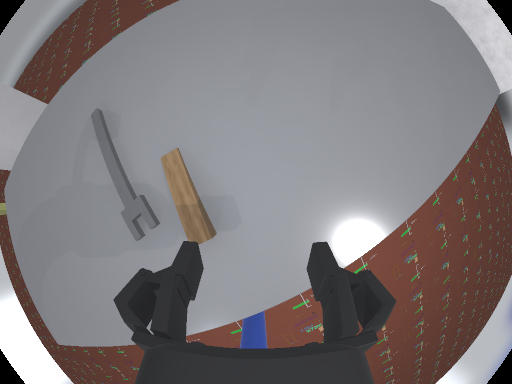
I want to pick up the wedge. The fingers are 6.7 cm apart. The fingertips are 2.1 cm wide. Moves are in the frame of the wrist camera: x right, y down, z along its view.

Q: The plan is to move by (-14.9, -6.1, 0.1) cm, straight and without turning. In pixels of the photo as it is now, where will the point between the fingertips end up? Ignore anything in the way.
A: (81, 167)

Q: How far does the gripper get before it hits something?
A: All the way

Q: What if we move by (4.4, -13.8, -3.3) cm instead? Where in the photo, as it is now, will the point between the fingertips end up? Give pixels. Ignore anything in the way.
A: (329, 27)

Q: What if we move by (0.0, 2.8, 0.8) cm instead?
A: (255, 290)
